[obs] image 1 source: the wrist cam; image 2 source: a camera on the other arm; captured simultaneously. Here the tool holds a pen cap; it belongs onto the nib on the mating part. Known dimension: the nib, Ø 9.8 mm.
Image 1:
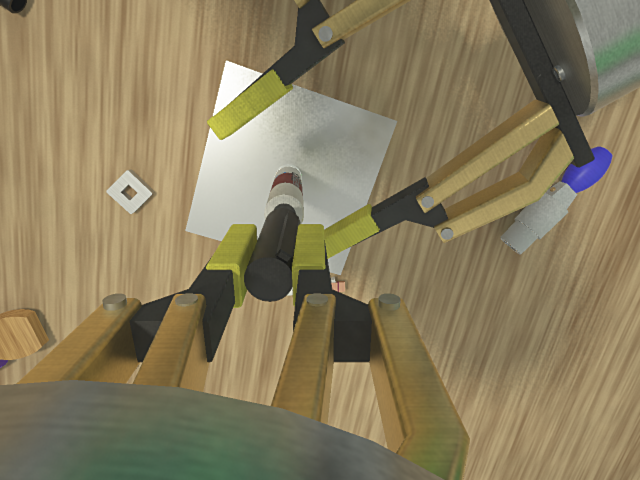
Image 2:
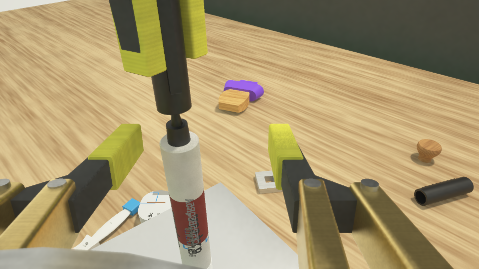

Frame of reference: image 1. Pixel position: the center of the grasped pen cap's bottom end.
(282, 225)
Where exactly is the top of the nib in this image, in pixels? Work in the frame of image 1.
(283, 223)
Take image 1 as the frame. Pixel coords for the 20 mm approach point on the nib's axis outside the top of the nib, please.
(281, 239)
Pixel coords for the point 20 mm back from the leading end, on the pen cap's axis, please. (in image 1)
(277, 244)
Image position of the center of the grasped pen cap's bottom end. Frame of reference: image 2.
(174, 107)
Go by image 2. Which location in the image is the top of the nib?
(175, 112)
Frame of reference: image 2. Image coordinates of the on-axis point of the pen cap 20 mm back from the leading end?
(167, 58)
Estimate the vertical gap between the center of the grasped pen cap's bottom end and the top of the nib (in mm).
2.0
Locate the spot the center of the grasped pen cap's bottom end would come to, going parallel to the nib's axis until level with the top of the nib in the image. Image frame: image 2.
(175, 112)
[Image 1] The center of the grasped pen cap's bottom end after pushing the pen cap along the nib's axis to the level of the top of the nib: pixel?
(283, 223)
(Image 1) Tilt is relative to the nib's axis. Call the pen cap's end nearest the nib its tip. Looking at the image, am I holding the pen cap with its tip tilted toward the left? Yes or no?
No
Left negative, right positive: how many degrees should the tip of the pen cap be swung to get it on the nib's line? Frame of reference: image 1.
-3°
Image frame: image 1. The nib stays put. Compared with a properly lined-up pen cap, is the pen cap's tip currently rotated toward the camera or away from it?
The tip is rotated 4° toward the camera.
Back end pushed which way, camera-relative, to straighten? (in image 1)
Toward the camera.
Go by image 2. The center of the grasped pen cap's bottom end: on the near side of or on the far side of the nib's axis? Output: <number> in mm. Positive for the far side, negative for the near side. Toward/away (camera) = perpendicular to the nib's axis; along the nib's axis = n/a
0.1
